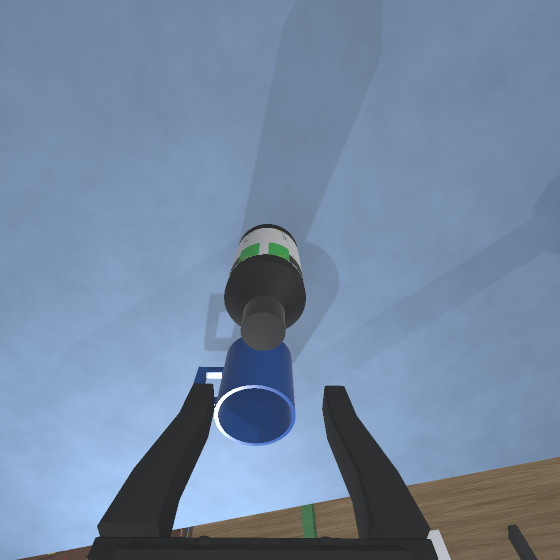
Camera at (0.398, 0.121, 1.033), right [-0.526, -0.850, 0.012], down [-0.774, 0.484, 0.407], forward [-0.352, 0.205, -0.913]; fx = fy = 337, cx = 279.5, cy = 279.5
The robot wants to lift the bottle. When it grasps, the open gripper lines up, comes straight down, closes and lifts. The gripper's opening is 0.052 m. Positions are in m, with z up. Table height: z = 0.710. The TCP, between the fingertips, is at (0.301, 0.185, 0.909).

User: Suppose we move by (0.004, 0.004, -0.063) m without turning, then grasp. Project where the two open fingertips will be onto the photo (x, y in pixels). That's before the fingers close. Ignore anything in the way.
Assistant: (221, 324) and (302, 326)

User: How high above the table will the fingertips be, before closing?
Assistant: 0.137 m

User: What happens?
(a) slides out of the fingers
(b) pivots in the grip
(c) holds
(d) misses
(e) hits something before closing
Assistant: c

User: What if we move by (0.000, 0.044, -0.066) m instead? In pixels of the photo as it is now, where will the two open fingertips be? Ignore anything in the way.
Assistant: (178, 352) and (254, 354)

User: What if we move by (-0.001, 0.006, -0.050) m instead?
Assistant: (221, 343) and (305, 344)

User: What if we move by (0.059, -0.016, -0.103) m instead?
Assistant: (207, 221) and (283, 223)

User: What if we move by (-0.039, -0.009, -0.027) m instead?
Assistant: (273, 399) and (361, 401)

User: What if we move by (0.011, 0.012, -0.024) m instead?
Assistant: (191, 359) and (288, 361)

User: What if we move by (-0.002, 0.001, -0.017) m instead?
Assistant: (220, 375) and (319, 376)

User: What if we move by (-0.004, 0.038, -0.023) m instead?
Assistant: (170, 399) and (263, 400)

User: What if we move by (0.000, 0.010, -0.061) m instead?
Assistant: (217, 335) and (297, 336)
